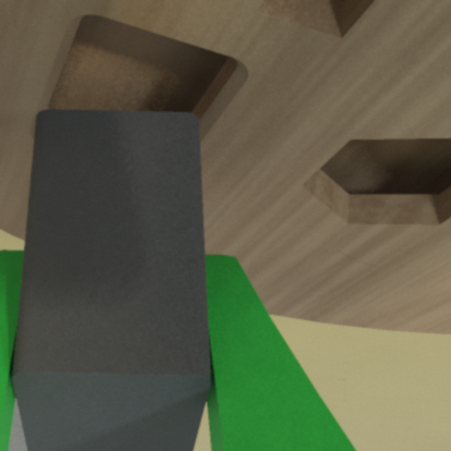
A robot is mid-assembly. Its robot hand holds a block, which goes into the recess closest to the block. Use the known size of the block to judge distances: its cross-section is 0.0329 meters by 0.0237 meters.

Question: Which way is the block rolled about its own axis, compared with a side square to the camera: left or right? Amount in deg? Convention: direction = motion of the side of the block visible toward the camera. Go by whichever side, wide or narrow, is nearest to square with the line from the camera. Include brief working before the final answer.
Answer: Across its leading end, its midline runs from (41, 181) to (190, 184)
Square to the camera, that would run from (41, 181) to (190, 184)
So it's rolled about 0°
So: 0 degrees
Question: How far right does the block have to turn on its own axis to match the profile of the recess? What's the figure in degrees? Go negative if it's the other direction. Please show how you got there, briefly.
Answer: Across its leading end, its midline runs from (41, 181) to (190, 184)
Matched to the recess, that would run from (43, 168) to (185, 197)
So it's rolled about 16° left
So: +16
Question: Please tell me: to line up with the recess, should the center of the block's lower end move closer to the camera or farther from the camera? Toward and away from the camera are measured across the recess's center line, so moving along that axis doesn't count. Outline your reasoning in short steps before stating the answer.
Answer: Leading end at (116, 183), recess at (129, 106)
Gap along the axis ≈ 12.9 mm
Pushed straight in, it lands at (126, 116)
Its miss has a component of 9.8 px farther from the camera
Scale that way ≈ 3.55 px/mm
Offset = 9.8 / 3.55 = 2.8 mm
So: Closer
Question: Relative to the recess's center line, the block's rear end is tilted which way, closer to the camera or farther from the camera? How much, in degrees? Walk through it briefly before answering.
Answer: If it were straight, the block would be seen about 60° from end-on
It's seen about 51° from end-on
Its rear end leans 60 - 51 = 9° closer to the camera, so its leading end points farther from the camera
So: Closer, 9 degrees
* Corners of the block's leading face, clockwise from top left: (34, 108), (200, 112), (181, 243), (47, 240)
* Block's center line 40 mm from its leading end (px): (110, 415)
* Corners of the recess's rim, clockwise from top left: (82, 19), (242, 68), (166, 174), (36, 138)
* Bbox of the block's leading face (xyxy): [34, 108, 200, 243]
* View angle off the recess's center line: 55 degrees
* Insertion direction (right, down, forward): [0.14, -0.91, 0.38]
